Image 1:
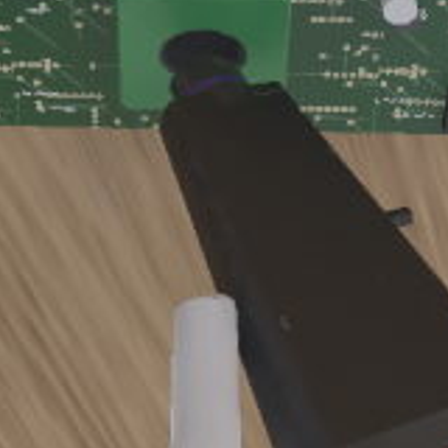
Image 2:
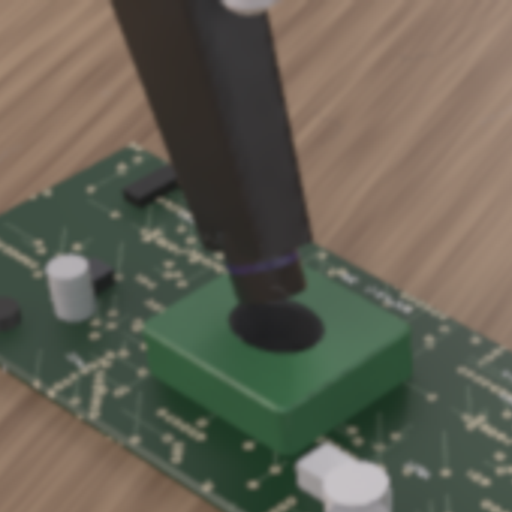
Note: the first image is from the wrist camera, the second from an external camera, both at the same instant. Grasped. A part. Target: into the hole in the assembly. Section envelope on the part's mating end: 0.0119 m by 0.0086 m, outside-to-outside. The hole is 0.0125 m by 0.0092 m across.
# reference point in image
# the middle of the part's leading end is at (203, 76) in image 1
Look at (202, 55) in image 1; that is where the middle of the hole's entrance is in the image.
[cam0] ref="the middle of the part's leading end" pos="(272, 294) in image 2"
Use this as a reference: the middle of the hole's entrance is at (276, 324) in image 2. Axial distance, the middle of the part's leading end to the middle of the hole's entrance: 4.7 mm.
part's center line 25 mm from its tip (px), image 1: (281, 212)
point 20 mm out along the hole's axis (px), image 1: (203, 152)
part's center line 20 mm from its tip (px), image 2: (225, 133)
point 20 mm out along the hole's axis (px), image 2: (259, 188)
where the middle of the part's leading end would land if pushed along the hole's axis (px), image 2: (275, 324)
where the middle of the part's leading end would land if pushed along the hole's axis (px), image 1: (203, 55)

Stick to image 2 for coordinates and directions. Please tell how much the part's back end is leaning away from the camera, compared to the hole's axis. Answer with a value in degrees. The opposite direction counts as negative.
25

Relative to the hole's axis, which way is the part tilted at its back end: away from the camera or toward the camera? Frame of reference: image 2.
away

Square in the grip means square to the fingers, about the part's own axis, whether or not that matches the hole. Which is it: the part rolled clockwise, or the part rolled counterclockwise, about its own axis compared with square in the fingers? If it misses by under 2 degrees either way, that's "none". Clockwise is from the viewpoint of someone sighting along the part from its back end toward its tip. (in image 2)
clockwise

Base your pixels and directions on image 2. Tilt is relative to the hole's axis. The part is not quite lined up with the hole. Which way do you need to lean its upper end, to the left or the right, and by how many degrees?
To the right, 9°

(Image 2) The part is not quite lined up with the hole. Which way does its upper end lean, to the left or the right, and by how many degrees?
To the left, 9°

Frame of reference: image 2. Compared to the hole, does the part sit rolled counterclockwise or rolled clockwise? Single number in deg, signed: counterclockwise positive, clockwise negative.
-14

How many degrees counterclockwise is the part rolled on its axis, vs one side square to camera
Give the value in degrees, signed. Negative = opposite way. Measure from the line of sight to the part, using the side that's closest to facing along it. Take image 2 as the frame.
22
